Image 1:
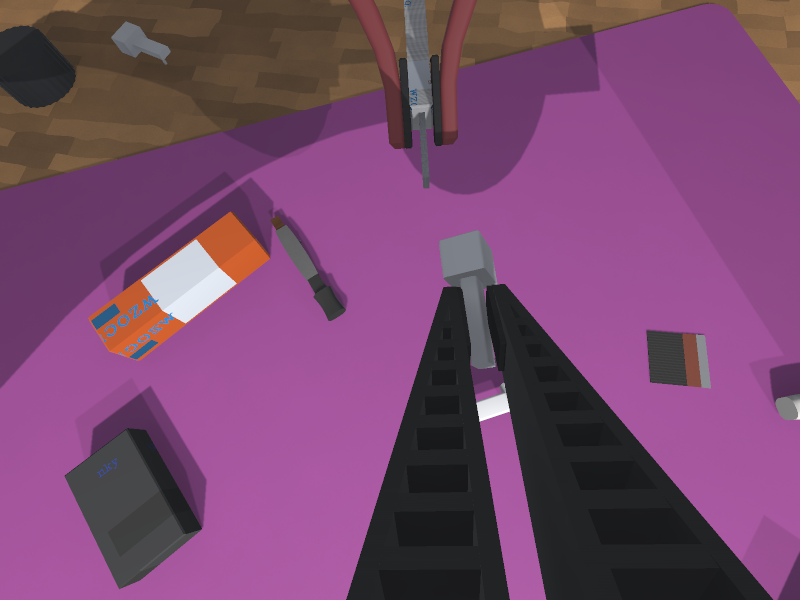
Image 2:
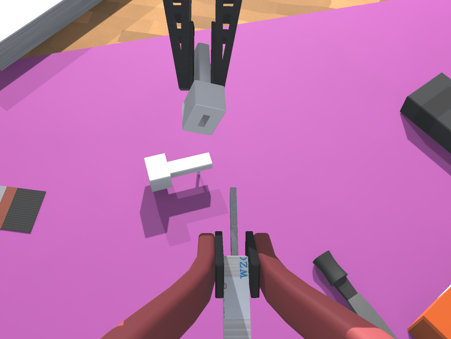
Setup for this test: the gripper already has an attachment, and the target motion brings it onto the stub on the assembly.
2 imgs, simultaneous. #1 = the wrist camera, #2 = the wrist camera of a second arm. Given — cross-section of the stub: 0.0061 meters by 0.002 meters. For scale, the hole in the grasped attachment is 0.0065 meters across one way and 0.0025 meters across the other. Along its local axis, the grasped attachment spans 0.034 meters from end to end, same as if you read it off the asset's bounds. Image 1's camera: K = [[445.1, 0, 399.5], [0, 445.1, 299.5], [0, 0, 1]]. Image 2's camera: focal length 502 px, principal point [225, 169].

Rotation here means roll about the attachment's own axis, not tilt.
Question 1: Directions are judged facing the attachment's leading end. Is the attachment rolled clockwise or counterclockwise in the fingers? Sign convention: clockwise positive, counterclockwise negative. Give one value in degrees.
+20
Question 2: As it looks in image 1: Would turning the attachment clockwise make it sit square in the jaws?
yes
